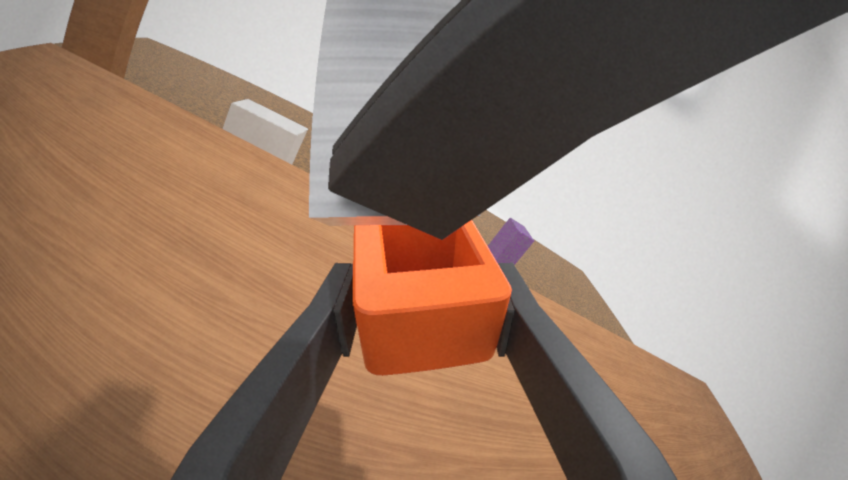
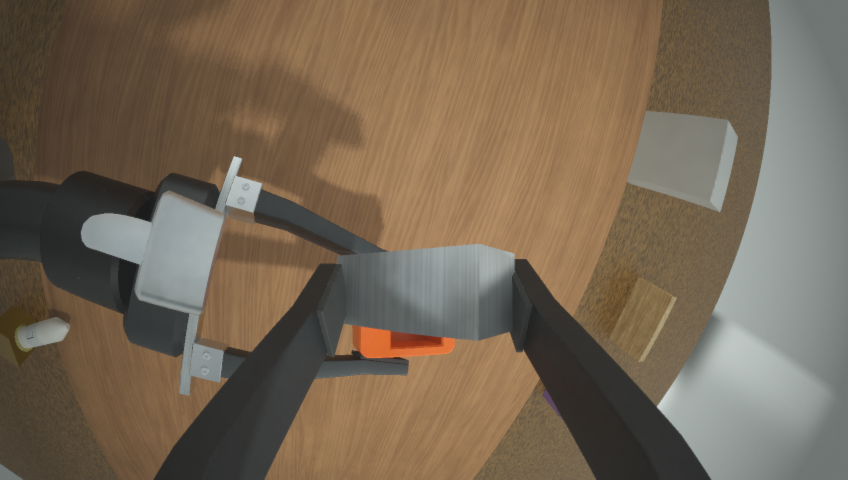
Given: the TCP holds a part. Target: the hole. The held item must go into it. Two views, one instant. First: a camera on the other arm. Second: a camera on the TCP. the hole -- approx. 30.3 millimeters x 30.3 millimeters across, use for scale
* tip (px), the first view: (390, 221)
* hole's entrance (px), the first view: (426, 241)
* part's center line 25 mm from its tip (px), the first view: (390, 105)
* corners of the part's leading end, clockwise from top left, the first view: (309, 217), (480, 215), (442, 224), (329, 225)
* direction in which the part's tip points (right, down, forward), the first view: [0.02, 1.00, 0.00]
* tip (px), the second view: (360, 290)
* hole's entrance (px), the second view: (416, 319)
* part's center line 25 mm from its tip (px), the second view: (402, 291)
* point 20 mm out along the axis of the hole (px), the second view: (429, 321)
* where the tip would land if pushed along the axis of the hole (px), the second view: (352, 292)
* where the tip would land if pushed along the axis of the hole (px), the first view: (395, 321)

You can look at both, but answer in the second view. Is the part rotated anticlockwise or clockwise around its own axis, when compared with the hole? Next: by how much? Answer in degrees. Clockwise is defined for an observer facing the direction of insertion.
0.0°

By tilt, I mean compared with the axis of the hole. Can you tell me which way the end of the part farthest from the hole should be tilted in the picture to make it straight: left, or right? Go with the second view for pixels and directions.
Left

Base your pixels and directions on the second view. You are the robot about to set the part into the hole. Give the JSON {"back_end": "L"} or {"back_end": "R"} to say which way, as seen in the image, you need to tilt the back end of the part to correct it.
{"back_end": "L"}

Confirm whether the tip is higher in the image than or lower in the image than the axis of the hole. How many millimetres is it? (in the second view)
14.2 mm higher

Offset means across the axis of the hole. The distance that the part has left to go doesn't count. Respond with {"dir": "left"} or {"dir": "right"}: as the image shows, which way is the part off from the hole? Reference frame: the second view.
{"dir": "left"}

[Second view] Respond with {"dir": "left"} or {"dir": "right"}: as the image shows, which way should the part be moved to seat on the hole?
{"dir": "right"}

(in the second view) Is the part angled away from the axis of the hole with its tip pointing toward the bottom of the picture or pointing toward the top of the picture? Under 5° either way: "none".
none

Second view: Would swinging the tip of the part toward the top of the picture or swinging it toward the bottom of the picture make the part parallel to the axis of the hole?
down

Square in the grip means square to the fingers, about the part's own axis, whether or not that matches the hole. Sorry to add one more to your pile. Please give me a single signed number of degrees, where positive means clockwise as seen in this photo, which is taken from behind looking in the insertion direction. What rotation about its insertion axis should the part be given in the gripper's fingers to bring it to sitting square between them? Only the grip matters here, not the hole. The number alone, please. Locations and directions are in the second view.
-3.8
